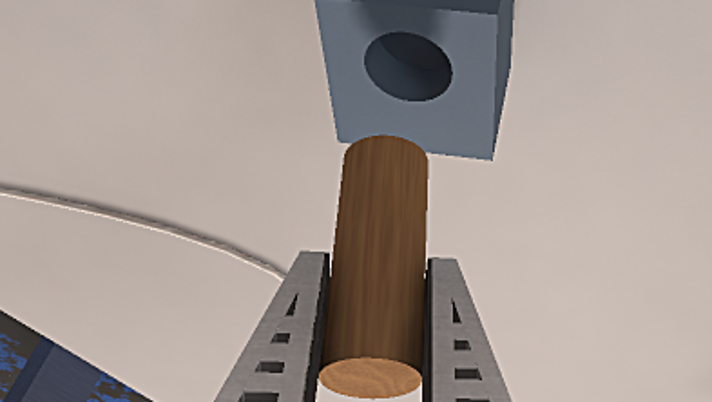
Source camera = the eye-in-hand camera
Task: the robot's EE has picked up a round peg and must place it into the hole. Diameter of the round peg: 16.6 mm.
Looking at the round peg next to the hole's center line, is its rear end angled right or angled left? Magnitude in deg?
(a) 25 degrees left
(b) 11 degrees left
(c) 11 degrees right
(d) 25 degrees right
c
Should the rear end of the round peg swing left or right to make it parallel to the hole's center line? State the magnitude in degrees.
11 degrees left
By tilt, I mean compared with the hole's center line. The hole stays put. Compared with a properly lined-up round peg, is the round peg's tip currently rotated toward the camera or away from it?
The tip is rotated 2° toward the camera.
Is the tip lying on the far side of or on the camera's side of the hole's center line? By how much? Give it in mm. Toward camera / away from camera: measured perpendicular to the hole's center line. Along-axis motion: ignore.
8.6 mm to the far side
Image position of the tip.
x=386, y=162
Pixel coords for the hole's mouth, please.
x=408, y=68
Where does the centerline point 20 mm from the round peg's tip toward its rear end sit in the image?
x=379, y=250
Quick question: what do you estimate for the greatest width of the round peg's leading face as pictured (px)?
85
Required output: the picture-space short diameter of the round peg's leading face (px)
51
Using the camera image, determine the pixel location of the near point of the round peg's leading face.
x=395, y=136
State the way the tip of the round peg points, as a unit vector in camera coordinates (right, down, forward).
[-0.01, -0.78, 0.63]
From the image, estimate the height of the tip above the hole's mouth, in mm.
18.4
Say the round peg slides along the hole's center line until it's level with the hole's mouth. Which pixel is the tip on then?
x=406, y=99
